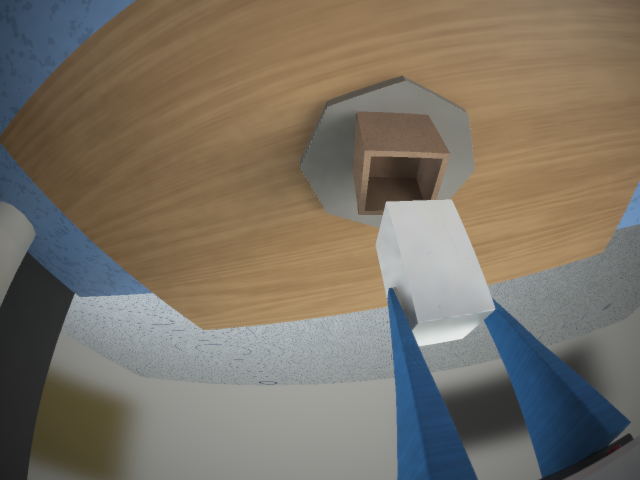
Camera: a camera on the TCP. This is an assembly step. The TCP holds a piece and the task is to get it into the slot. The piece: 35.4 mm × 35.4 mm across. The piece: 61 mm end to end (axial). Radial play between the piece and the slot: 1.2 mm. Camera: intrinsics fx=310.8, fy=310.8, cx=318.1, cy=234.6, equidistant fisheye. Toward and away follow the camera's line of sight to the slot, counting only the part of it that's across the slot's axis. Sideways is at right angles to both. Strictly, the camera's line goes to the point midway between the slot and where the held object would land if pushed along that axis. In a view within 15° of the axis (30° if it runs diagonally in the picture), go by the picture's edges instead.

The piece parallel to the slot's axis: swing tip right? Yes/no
Yes
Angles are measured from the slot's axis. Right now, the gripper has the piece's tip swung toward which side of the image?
Left
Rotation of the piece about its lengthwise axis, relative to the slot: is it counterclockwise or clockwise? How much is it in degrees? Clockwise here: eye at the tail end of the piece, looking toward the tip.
Clockwise, 1.0 degrees
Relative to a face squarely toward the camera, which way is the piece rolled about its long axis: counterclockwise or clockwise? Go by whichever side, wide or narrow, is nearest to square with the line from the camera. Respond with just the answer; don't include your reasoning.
Clockwise
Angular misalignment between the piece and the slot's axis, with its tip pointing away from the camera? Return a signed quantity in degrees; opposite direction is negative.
-4.7
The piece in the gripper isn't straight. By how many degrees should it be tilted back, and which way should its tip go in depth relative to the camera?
4.7°, tip away from the camera
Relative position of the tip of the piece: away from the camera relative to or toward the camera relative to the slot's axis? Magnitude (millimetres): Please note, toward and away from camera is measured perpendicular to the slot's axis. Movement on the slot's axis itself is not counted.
Away, 13 mm
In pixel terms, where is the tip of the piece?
[412, 222]
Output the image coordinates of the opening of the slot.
[402, 185]
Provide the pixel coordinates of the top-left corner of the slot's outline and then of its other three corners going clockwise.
[371, 156], [442, 158], [427, 210], [364, 210]
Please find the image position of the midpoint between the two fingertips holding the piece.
[433, 290]
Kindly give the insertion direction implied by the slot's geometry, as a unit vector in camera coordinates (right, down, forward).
[0.00, -0.76, 0.65]
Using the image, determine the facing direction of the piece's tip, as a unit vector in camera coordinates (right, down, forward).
[-0.08, -0.79, 0.61]
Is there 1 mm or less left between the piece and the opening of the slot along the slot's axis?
No
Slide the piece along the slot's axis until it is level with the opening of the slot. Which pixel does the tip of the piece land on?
[406, 202]
